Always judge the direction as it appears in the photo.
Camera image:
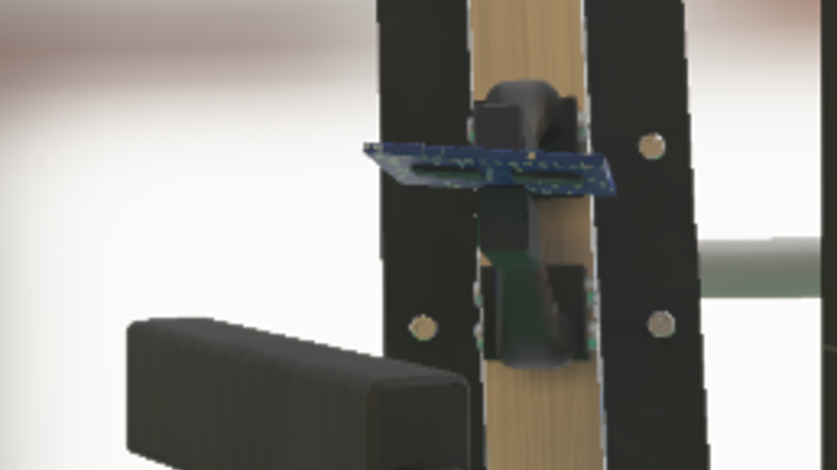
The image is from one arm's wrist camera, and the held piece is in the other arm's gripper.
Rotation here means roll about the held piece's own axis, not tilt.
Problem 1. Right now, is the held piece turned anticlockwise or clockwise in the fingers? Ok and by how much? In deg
Clockwise, 6°
